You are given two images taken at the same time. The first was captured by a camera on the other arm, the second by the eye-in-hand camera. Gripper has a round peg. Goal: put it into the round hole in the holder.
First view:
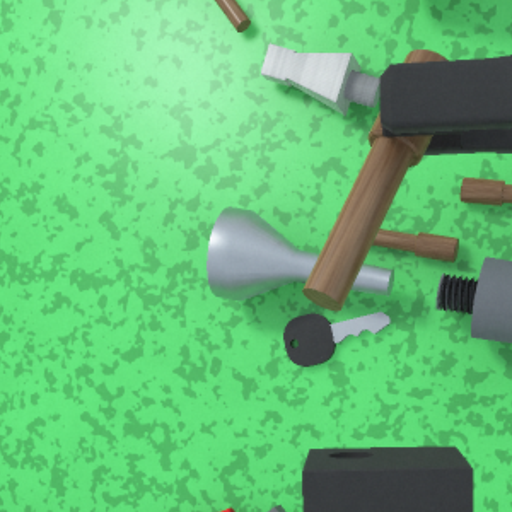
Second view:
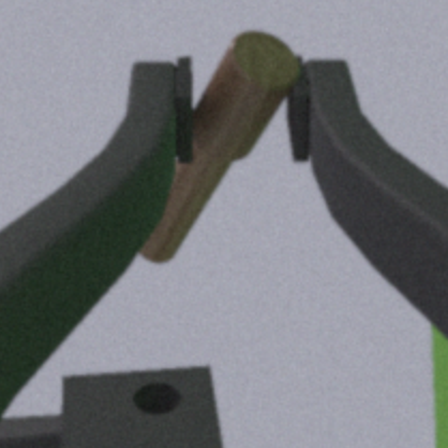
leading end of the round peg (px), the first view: (322, 299)
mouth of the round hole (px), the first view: (351, 455)
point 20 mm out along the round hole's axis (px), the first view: (349, 342)
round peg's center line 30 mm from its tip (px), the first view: (391, 153)
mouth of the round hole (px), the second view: (157, 398)
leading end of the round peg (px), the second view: (155, 243)
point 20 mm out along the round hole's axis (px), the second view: (154, 298)
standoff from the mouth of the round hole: 2.74 cm
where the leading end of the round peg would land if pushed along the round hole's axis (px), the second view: (159, 380)
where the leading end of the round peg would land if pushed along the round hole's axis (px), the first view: (325, 455)
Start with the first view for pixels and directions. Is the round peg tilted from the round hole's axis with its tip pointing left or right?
left
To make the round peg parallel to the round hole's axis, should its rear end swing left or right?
left
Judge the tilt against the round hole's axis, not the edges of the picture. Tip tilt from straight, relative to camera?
19.4° toward the camera.
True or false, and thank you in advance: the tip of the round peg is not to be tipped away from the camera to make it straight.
False
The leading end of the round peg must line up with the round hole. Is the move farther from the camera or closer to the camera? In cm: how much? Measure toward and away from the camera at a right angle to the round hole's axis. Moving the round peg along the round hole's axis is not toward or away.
closer, 0.08 cm
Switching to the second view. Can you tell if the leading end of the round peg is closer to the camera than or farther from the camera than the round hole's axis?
farther
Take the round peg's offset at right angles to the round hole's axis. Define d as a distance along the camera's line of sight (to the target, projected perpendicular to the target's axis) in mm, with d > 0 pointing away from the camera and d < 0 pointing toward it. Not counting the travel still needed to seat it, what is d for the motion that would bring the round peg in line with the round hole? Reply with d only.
-4.6
